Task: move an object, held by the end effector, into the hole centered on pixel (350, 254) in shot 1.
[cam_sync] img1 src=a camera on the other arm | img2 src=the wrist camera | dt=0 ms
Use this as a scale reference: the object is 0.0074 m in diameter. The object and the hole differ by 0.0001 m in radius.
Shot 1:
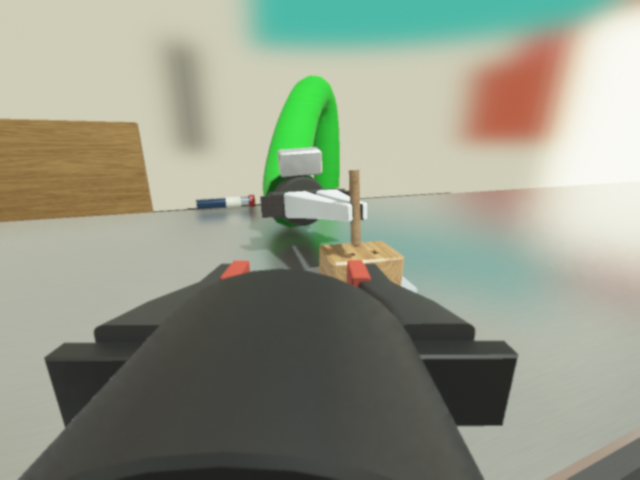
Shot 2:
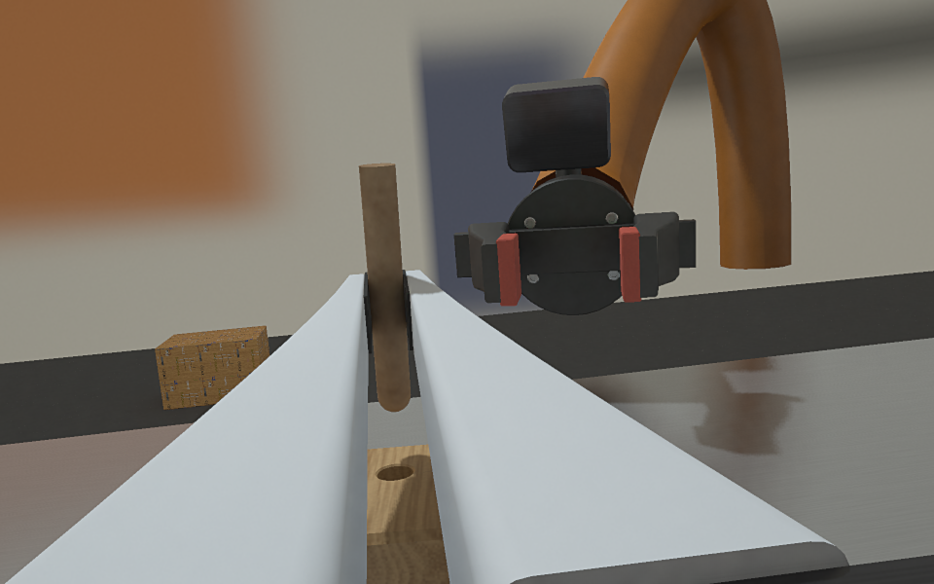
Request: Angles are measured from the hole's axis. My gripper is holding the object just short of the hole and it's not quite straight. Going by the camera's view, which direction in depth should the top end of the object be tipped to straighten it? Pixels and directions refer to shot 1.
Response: Toward the camera

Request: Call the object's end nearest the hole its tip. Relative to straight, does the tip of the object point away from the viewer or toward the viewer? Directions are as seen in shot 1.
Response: toward

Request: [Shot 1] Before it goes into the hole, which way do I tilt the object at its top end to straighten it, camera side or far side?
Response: Camera side

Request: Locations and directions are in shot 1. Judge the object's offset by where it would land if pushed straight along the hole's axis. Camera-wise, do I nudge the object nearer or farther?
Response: farther

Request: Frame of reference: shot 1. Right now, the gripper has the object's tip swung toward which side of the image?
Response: Right

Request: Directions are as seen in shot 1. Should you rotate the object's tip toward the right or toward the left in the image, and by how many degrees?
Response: Toward the left, 4°

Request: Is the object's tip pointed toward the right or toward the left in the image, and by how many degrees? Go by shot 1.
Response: Toward the right, 4°

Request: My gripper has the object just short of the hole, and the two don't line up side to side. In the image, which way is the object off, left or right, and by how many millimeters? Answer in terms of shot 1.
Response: Right, 4 mm

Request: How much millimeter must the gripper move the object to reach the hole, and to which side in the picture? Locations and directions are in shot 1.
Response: 4 mm to the left

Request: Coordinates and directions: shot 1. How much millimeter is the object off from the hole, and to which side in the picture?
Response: 4 mm to the right
